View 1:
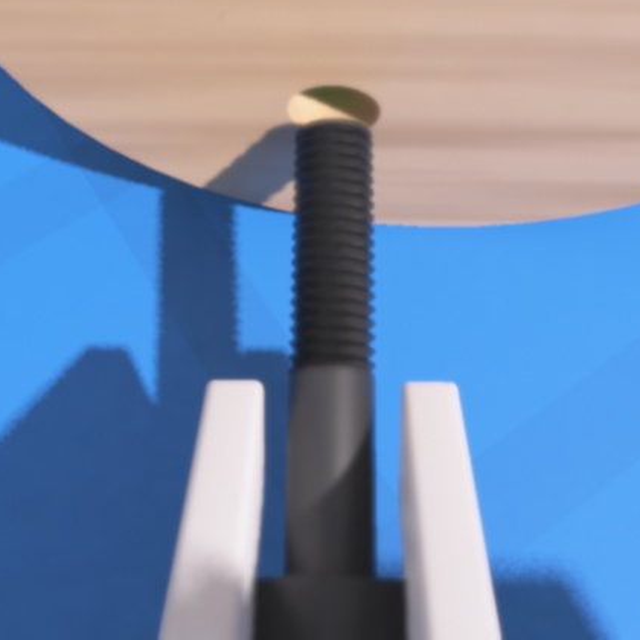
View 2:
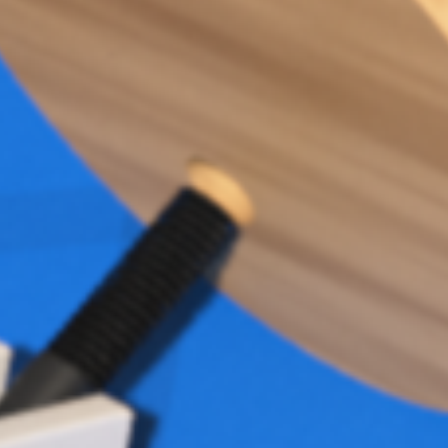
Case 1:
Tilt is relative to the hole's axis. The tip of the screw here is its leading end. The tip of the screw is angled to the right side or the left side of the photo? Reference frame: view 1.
It is angled to the left side.
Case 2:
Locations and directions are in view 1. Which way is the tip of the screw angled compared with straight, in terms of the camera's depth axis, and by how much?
Toward the camera, 7°
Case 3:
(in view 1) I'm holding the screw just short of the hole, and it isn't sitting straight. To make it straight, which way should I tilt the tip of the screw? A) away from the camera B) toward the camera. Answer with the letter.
A
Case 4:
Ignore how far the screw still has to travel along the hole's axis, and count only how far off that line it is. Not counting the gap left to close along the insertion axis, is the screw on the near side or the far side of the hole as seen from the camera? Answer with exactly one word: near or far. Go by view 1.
far
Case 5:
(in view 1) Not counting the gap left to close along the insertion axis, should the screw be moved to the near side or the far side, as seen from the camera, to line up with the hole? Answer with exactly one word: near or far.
near
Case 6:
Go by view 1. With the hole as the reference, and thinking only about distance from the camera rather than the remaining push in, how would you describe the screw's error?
Further from the camera than the target
